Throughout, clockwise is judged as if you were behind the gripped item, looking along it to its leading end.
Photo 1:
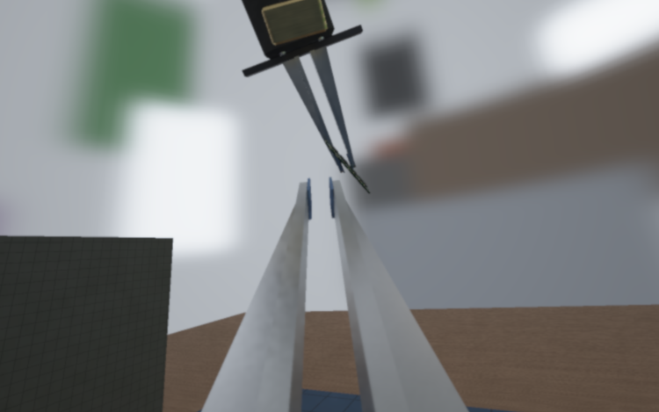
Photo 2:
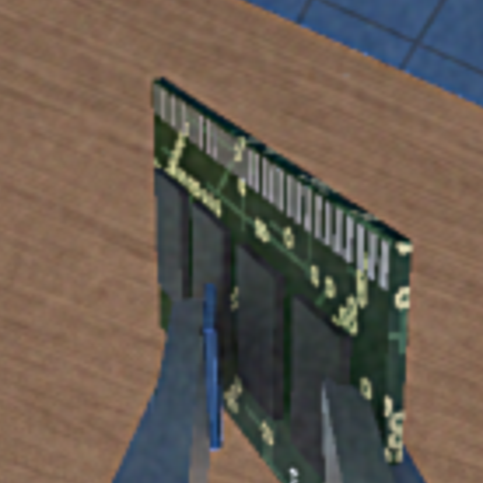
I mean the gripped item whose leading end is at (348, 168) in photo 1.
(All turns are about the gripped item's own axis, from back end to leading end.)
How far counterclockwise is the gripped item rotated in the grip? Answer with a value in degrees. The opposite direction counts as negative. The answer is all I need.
-20

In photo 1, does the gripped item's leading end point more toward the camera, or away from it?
Toward

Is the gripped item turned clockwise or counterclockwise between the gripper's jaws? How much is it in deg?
Clockwise, 20°
